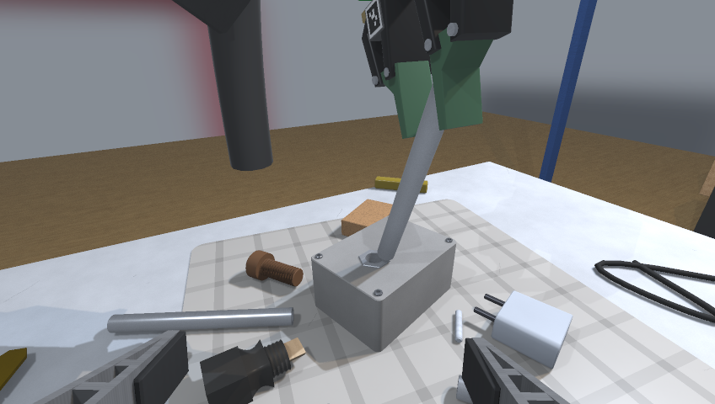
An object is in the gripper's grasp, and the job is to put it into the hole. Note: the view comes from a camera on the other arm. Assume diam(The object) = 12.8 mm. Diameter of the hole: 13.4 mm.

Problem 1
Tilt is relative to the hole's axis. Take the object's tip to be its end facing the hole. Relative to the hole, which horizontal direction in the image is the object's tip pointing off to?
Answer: Left

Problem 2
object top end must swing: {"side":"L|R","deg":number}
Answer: {"side":"L","deg":11}

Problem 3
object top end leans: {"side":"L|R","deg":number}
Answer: {"side":"R","deg":11}

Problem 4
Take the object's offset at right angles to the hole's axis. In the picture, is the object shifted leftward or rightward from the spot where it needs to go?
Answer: It's shifted rightward.

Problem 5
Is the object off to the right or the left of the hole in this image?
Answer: The right

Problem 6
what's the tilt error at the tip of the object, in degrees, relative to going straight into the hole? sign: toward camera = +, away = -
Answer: -18°

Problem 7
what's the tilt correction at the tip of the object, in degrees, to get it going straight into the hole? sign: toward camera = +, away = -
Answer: +18°
